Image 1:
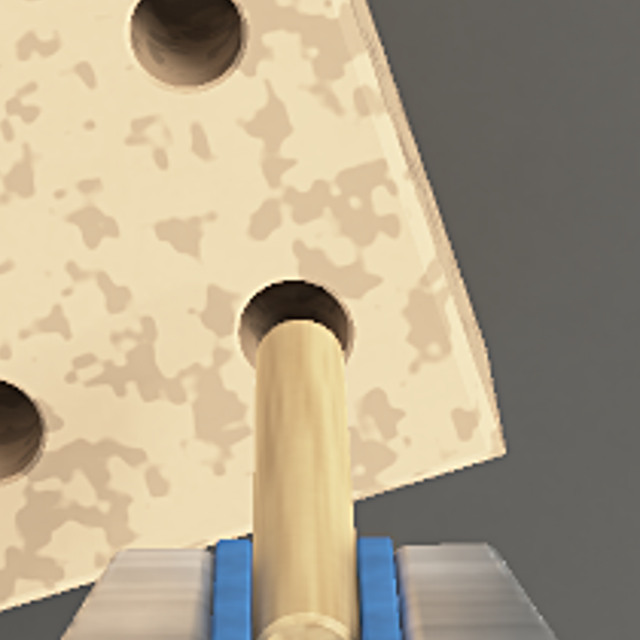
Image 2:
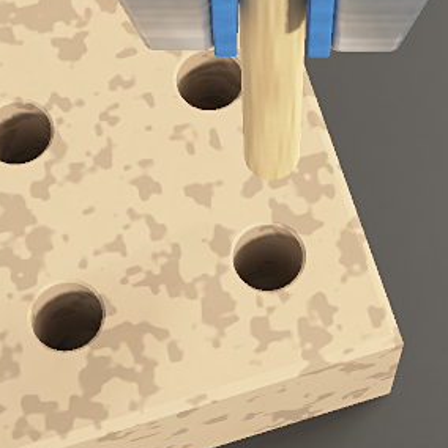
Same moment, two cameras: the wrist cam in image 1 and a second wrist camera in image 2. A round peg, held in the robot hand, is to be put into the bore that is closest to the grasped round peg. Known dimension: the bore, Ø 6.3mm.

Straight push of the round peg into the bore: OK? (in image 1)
No. Move the round peg 3.8 mm away from the viewer. Then push it straight in.
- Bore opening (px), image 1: (293, 334)
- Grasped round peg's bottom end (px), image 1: (299, 359)
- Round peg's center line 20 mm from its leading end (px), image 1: (303, 513)
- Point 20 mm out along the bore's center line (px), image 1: (296, 470)
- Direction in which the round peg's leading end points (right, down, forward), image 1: [0.04, -0.25, 0.97]
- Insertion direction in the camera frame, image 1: [0.04, -0.25, 0.97]
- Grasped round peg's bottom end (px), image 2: (271, 155)
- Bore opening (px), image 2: (267, 256)
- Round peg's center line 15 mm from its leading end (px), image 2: (272, 76)
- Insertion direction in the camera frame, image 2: [-0.01, 0.41, 0.91]
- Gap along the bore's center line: 14.3 mm
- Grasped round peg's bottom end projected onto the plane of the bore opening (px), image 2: (271, 216)
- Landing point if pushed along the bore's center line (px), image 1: (297, 270)
